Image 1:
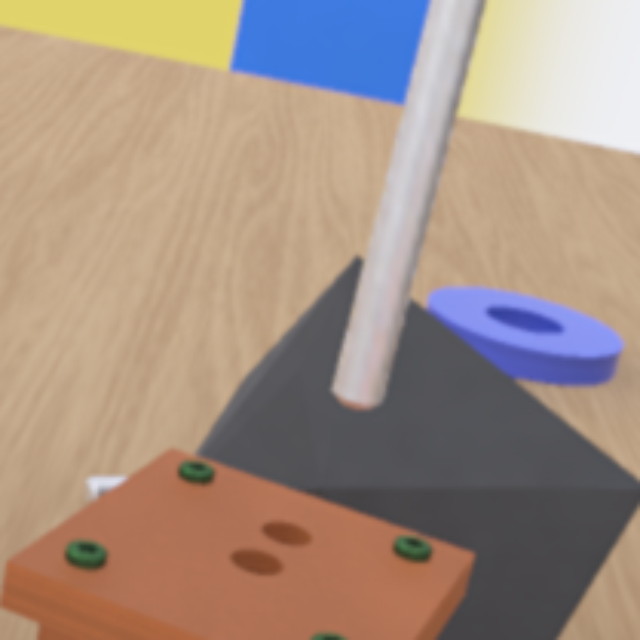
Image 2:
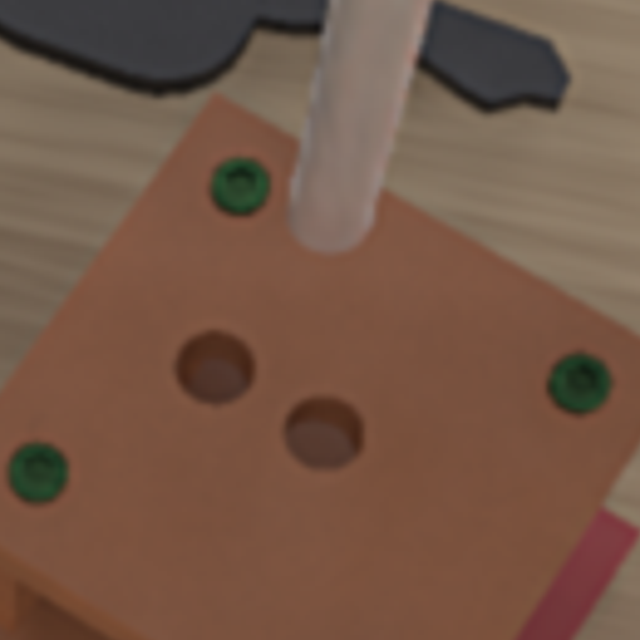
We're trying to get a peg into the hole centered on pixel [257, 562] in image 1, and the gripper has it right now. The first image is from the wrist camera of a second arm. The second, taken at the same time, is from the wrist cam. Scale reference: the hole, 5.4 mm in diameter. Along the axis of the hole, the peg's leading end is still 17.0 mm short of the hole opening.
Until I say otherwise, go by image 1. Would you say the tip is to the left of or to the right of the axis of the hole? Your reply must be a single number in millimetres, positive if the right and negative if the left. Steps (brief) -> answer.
Tip at (355, 402), hole at (257, 562)
Gap along the axis ≈ 17.0 mm
Pushed straight in, it lands at (320, 560)
Its miss has a component of 61.4 px to the right
Scale that way ≈ 10.06 px/mm
Offset = 61.4 / 10.06 = 6.1 mm
Answer: 6.1

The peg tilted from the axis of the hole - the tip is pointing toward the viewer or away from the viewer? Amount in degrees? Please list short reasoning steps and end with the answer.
Tip at (355, 402)
30 mm back along its center line: (431, 108)
If it were straight, that would be at (421, 106)
The difference has a component of 1.1 px away from the viewer
At about 1.6 px/mm, that's 1.1 / 1.6 = 0.7 mm
Its rear end leans asin(0.7 / 30) = 1° that way, so its tip points toward the viewer
Answer: Toward, 1°

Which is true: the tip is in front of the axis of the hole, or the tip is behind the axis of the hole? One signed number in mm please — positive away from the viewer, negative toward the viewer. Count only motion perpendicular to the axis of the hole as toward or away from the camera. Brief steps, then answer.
Image 1: tip at (355, 402), hole at (257, 562)
Image 2: tip at (327, 222), hole at (324, 433)
Let g be the gap along the axis, d the offset away from image 1's camera, and s the offset to the right in image 1
s ≈ 6.1 mm
In image 1 it looks 17.0 mm out along the axis: 0.91 g + 0.42 d - 0.01 s = 17.0
In image 2 it looks -4.0 mm across the axis (right is positive): -1.0 d - 0.02 s = -4.0
Solving: g = 17.0 mm, d = 3.9 mm
Answer: 3.9

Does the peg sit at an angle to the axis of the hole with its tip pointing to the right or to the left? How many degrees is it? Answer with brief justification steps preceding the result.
Tip at (355, 402)
30 mm back along its center line: (431, 108)
If it were straight, that would be at (421, 106)
The difference has a component of 10.5 px to the right
At about 10.66 px/mm, that's 10.5 / 10.66 = 1.0 mm
Its rear end leans asin(1.0 / 30) = 2° that way, so its tip points to the left
Answer: Left, 2°
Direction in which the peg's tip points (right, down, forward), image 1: [-0.22, 0.95, 0.21]
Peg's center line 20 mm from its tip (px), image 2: (371, 39)
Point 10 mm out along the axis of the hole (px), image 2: (344, 374)
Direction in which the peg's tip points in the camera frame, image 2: [0.07, 0.30, 0.95]
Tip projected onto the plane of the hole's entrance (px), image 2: (294, 335)

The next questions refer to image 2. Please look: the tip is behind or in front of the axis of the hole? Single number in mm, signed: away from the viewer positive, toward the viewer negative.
6.1
